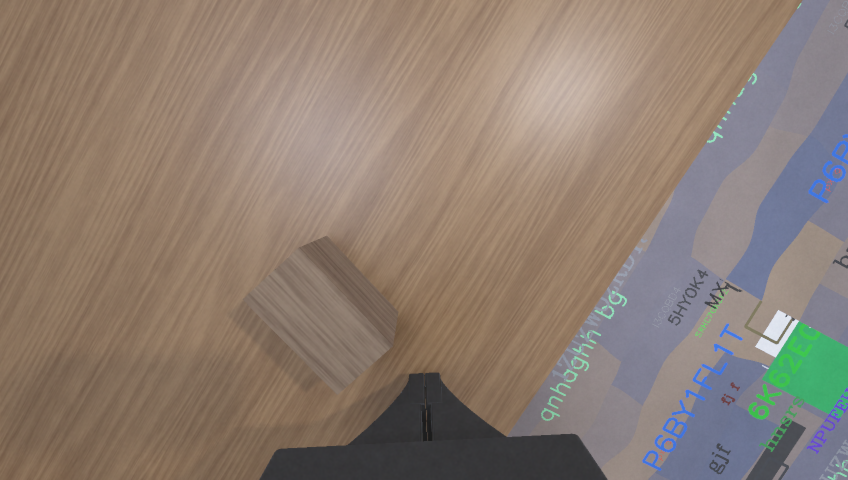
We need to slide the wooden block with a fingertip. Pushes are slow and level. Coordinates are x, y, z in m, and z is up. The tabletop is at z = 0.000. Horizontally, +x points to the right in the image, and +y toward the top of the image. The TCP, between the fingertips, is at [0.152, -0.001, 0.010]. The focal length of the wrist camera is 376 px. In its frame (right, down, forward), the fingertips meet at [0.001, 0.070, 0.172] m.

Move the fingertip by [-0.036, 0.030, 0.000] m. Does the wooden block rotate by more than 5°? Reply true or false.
true

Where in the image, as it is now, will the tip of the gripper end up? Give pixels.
[346, 330]

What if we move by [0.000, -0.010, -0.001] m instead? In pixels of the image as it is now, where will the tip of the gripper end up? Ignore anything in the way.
[425, 412]
